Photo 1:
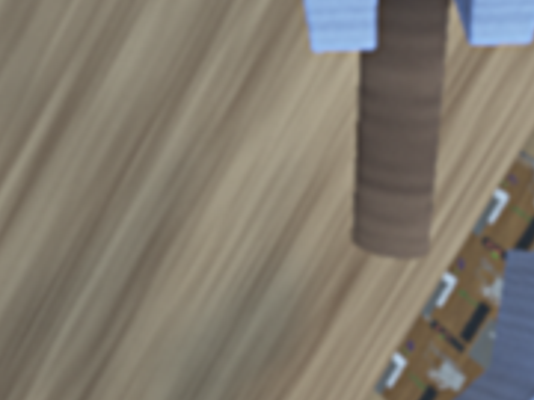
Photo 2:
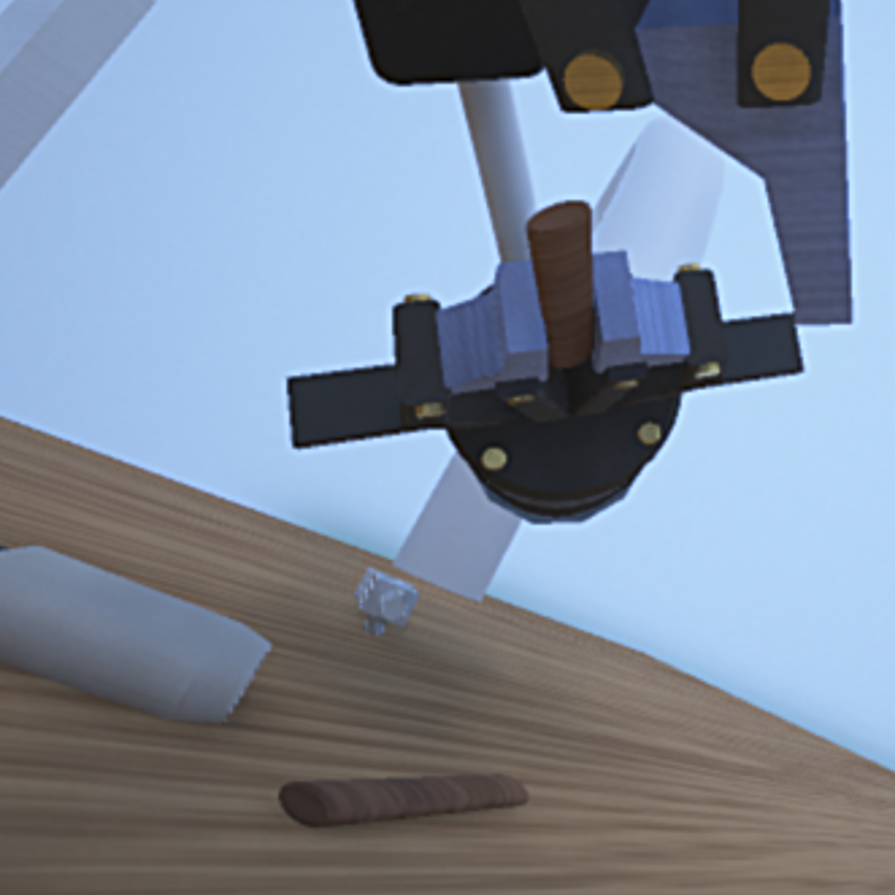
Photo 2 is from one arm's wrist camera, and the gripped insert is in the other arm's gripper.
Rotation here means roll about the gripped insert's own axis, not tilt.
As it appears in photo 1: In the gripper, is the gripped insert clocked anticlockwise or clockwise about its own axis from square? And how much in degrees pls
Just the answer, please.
Clockwise, 17°
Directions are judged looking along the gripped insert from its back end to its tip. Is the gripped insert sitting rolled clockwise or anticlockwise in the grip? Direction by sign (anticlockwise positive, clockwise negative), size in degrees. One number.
-17
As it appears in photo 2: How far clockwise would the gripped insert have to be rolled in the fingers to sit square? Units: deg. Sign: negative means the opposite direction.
17
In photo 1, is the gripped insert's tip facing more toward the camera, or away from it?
Away
